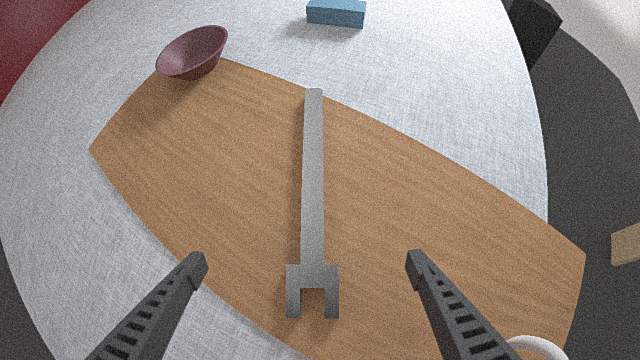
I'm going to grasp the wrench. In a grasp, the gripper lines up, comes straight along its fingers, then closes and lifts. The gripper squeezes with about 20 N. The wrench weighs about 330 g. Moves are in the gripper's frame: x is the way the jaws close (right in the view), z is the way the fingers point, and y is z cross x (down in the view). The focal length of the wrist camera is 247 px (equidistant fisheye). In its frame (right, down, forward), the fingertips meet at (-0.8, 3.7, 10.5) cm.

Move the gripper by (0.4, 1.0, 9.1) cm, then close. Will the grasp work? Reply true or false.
true
